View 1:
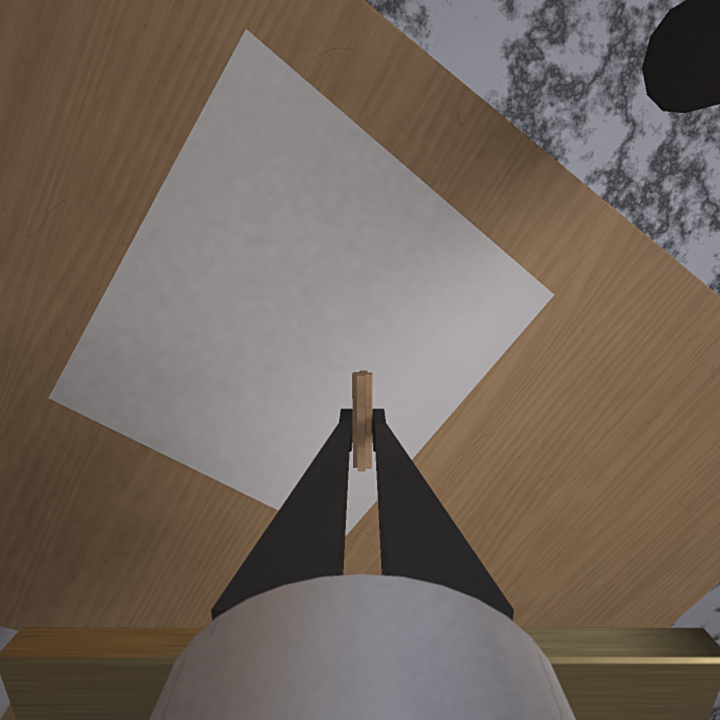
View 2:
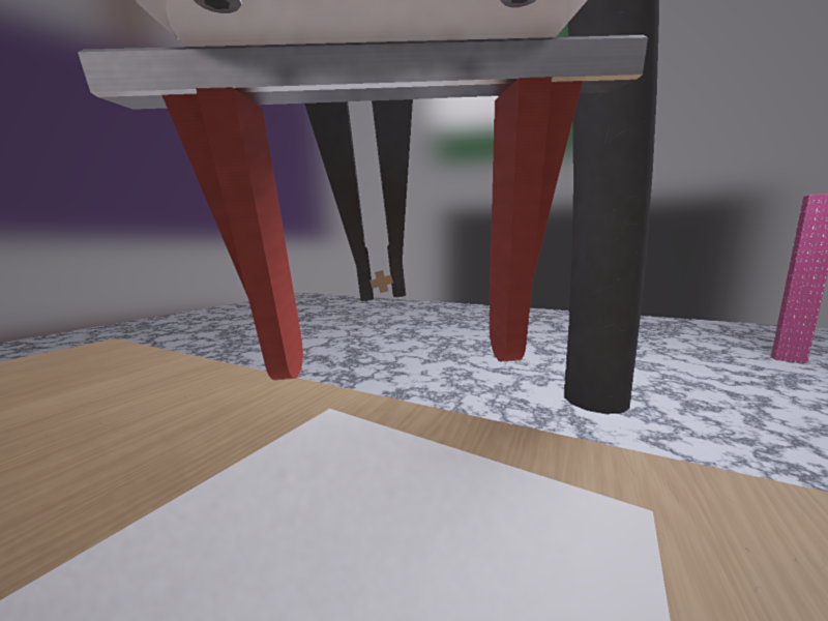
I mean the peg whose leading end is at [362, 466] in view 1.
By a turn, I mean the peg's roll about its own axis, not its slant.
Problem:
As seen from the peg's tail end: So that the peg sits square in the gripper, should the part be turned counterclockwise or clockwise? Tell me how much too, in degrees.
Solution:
counterclockwise, 8.4°
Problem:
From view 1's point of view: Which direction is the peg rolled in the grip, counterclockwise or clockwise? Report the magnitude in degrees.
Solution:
clockwise, 8.4°
